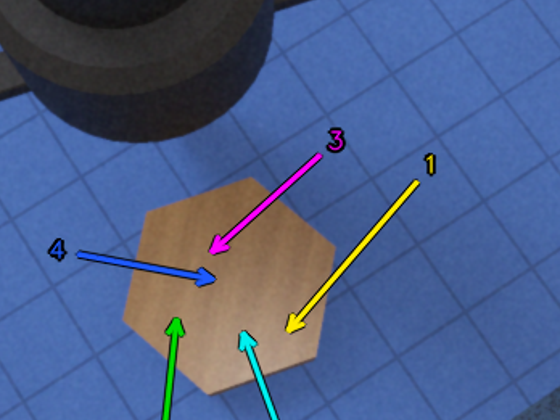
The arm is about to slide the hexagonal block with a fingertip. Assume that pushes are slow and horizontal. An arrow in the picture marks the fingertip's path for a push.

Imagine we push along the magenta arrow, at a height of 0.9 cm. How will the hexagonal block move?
It slides, and turns counterclockwise by about 25° (seen from above).
